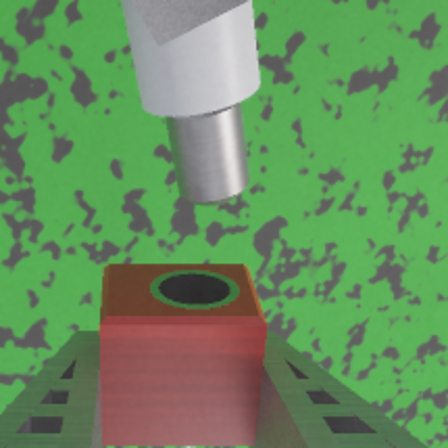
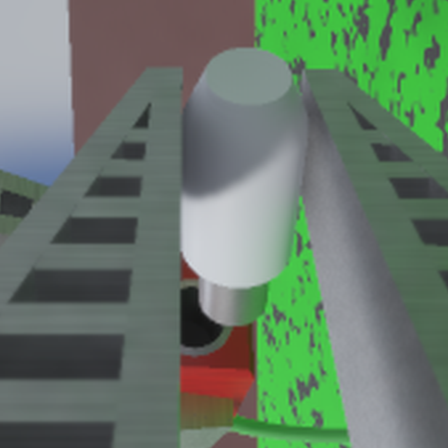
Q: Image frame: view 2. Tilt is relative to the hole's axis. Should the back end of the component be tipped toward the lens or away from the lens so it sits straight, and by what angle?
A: Toward the lens, 9.6°

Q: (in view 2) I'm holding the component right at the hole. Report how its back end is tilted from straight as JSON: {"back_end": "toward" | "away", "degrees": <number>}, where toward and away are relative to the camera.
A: {"back_end": "away", "degrees": 9.6}

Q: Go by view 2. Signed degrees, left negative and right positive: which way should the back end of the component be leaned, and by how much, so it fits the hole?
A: +9.3°

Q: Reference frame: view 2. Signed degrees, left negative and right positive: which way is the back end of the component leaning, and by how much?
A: -9.3°

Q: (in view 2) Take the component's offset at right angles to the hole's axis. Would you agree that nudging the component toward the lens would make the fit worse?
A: Yes

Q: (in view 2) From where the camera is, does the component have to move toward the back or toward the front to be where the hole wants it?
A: back

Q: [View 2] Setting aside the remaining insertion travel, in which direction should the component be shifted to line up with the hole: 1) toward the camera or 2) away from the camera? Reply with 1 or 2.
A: 2

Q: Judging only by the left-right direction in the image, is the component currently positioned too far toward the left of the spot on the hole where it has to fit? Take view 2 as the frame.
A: No

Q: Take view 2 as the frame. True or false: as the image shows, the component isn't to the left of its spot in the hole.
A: True
